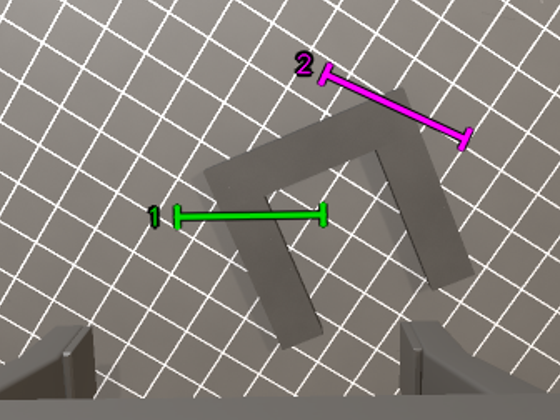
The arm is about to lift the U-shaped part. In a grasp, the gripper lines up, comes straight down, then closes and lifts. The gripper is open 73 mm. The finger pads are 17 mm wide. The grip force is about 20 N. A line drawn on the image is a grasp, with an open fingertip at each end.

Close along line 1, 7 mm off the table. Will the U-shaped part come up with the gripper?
Yes.
